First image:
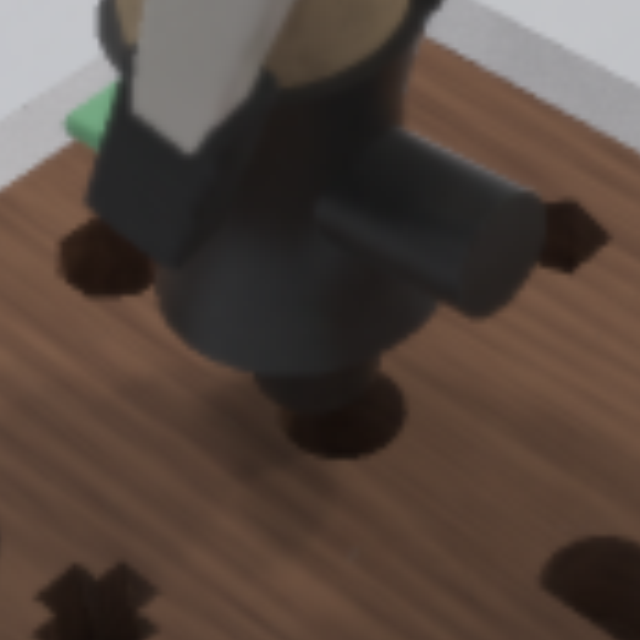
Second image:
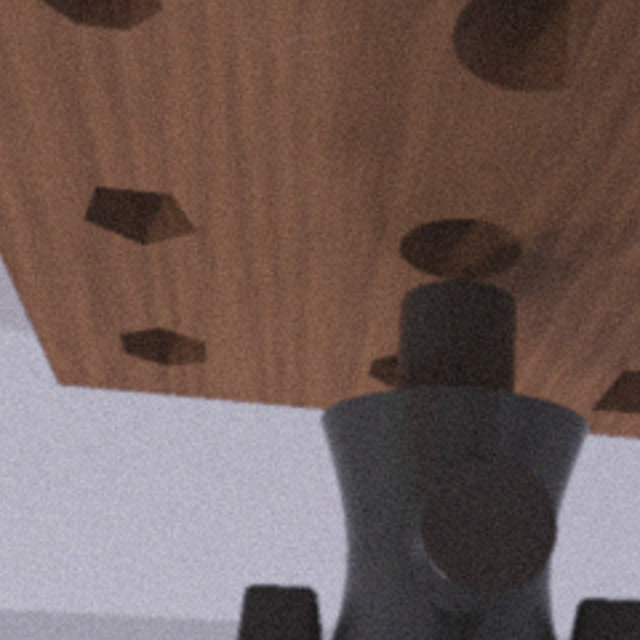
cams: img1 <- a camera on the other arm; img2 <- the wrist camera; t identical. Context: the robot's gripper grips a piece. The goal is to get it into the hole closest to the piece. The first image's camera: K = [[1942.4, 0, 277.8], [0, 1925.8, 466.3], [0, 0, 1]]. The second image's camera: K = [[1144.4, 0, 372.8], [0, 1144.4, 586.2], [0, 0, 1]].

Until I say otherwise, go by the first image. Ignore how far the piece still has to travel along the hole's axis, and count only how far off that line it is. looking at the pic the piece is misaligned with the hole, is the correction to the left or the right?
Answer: to the right

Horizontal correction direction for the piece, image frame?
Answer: right

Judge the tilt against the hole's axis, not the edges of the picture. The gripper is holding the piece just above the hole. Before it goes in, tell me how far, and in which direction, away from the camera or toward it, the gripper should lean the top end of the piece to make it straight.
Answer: 2 degrees, toward the camera

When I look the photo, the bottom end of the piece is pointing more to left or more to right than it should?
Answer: right

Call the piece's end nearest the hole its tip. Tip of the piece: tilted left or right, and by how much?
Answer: Right by 4°

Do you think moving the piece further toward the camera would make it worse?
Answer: No

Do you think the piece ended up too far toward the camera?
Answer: No

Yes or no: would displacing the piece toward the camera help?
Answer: Yes
